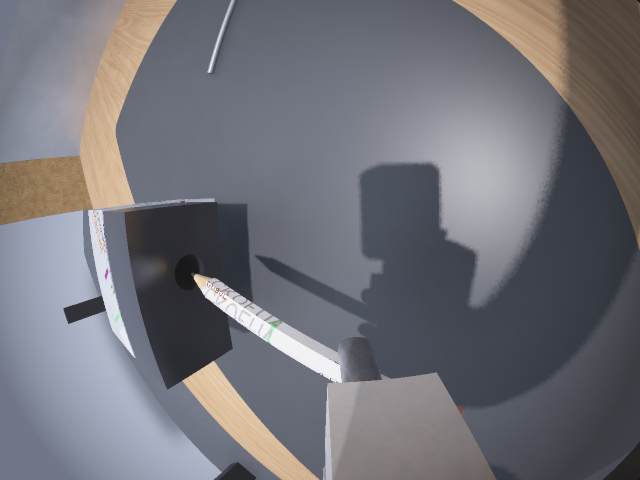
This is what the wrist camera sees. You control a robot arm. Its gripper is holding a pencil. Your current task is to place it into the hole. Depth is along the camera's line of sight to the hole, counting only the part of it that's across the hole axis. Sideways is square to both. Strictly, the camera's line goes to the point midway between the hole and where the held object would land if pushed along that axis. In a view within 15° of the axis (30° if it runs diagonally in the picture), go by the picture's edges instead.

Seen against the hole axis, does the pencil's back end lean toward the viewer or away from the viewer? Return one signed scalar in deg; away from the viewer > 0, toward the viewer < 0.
+9
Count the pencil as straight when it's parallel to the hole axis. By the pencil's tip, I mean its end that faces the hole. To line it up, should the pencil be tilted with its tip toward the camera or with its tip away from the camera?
Tilt it 9° with its tip away from the camera.
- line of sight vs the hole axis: 35°
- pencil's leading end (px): (192,273)
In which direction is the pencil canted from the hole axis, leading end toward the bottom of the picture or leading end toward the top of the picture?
up
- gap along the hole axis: 9.8 mm
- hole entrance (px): (189,272)
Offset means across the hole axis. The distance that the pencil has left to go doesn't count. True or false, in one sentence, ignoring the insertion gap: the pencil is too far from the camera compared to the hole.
False, it is not too far from the camera.
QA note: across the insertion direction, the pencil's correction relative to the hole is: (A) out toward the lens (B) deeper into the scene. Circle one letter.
B
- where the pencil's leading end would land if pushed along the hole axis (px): (179,269)
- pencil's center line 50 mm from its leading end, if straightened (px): (294,305)
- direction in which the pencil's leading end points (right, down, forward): [-0.85, -0.36, 0.38]
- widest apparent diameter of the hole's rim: 36 px
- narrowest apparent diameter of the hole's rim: 29 px
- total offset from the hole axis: 5.8 mm
